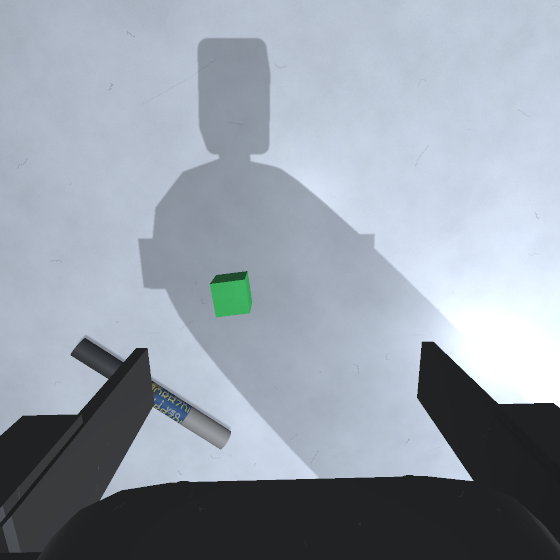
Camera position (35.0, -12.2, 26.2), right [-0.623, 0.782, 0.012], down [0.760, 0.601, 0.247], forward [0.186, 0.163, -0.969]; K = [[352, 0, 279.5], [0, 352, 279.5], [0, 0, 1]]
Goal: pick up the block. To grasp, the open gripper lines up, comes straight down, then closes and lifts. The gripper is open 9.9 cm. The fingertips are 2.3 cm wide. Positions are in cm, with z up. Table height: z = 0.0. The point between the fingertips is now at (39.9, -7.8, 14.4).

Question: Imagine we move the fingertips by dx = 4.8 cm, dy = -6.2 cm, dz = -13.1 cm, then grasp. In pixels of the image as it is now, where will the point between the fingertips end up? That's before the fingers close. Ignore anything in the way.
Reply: (173, 282)

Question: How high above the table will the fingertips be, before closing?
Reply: 1.2 cm

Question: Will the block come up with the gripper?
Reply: No.
